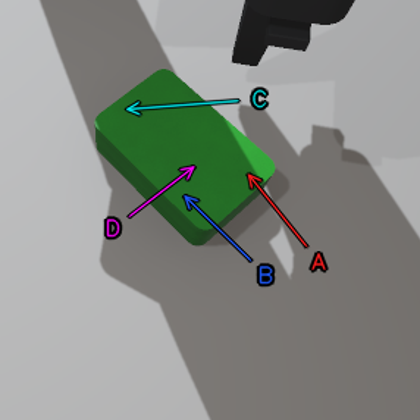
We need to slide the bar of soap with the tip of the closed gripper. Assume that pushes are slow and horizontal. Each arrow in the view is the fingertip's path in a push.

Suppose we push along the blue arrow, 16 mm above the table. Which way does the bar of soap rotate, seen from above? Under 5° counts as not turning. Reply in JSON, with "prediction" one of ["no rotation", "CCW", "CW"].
{"prediction": "CW"}
